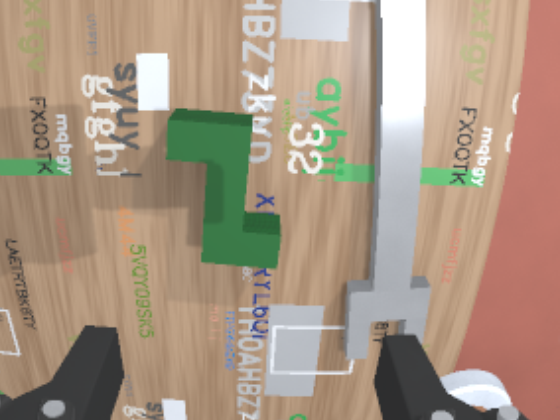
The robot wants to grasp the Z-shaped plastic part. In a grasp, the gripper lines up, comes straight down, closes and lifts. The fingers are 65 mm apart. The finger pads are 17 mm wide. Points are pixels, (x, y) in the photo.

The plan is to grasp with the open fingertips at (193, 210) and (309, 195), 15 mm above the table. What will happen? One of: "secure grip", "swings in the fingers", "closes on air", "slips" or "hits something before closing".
secure grip
